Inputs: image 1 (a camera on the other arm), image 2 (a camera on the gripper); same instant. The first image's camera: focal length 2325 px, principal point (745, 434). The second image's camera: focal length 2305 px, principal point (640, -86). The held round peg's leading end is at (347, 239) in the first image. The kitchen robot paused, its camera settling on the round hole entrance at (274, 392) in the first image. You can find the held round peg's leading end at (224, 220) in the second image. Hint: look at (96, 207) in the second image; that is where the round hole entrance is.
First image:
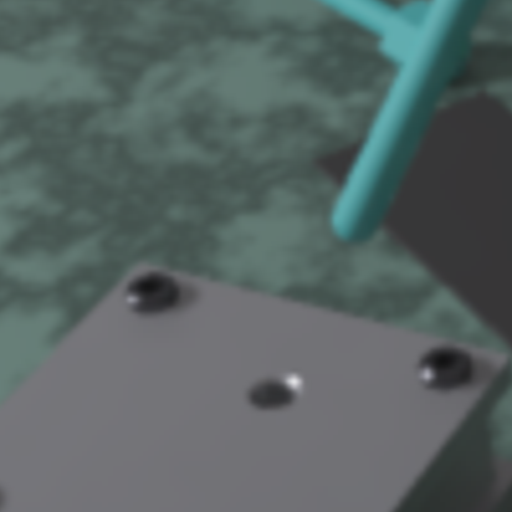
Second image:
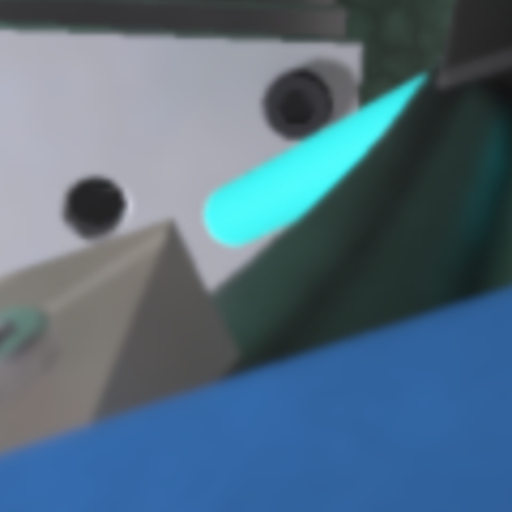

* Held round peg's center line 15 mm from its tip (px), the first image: (404, 120)
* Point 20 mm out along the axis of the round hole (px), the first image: (243, 253)
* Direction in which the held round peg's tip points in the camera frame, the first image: [-0.46, 0.82, 0.35]
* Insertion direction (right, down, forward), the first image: [0.03, 0.75, 0.66]
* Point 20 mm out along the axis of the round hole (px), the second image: (89, 271)
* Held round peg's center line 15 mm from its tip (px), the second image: (303, 178)
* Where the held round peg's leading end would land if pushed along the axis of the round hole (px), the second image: (218, 158)
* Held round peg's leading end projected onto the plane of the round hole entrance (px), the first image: (374, 388)
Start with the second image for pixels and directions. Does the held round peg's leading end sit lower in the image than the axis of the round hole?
No
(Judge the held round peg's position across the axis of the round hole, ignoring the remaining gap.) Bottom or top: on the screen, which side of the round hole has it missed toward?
top
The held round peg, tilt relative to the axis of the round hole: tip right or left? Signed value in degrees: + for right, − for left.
-22
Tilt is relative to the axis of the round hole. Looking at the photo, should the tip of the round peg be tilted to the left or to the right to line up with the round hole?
To the right.
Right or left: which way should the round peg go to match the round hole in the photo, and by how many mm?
Left, 11 mm
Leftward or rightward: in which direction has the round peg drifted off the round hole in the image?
Rightward
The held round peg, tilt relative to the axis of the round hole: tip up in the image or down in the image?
Down
